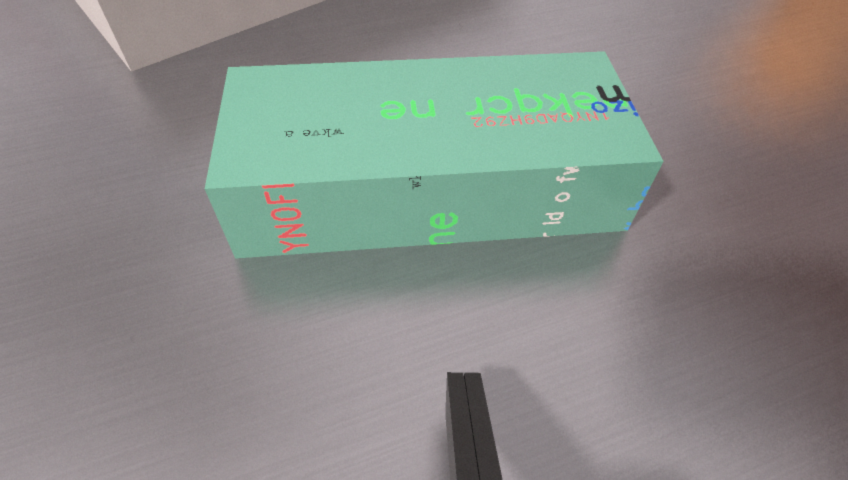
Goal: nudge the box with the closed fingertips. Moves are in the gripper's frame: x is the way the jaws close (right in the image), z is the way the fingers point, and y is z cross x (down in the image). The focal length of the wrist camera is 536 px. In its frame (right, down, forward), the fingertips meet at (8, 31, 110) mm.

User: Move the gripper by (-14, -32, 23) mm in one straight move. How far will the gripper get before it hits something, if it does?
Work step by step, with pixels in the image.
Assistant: Path of the gripper's tip: (462, 391) to (401, 213)
Height above the table: 12 mm to 25 mm
Nothing is in the way.
Answer: All the way

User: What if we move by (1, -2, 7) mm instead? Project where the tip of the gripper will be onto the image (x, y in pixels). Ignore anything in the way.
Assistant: (465, 365)
